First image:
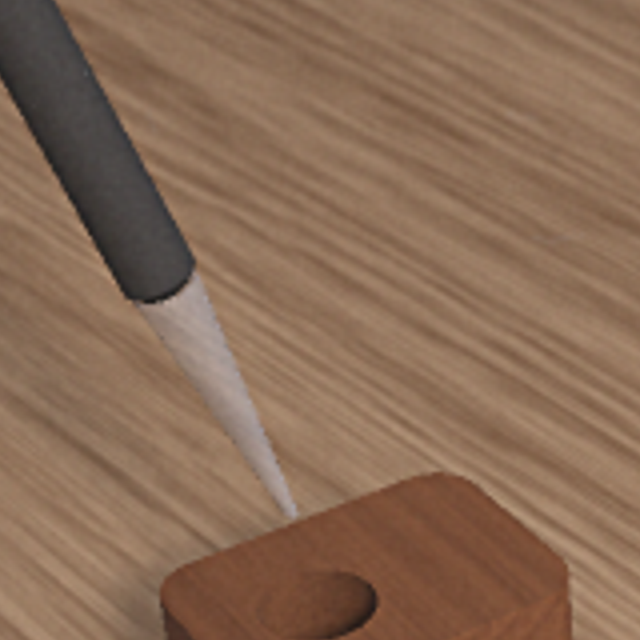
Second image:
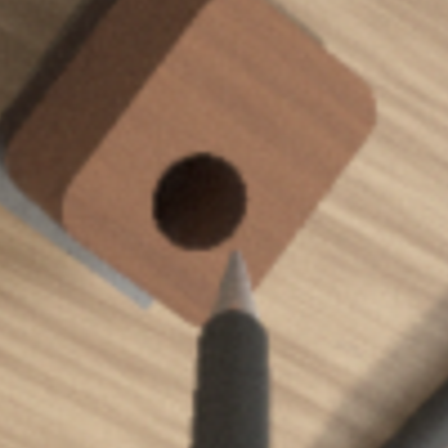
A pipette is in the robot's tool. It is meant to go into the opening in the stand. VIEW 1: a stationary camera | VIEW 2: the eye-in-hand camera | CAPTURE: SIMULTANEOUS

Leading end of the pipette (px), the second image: [236, 255]
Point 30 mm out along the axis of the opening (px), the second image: [300, 267]
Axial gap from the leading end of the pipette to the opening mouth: 11 mm
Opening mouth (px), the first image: [317, 605]
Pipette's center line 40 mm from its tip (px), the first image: [56, 91]
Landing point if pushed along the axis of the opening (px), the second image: [201, 231]
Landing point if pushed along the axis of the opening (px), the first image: [306, 626]
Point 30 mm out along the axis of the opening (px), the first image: [279, 292]
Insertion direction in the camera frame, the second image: [-0.32, -0.12, 0.94]
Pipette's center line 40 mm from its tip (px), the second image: [231, 421]
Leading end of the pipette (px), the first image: [291, 514]
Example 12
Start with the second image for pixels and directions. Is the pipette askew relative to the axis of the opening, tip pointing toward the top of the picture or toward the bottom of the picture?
Up
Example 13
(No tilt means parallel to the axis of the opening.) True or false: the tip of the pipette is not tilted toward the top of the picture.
False
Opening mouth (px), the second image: [199, 202]
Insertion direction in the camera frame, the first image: [0.06, 0.83, 0.56]
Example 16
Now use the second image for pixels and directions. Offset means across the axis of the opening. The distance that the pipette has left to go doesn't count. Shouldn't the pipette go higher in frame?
Yes
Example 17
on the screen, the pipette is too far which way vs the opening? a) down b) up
a
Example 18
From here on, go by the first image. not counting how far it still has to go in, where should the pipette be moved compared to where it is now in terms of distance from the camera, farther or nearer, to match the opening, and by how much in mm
farther, 3 mm
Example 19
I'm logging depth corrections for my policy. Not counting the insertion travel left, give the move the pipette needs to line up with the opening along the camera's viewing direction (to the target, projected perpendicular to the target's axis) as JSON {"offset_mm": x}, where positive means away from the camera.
{"offset_mm": 3}
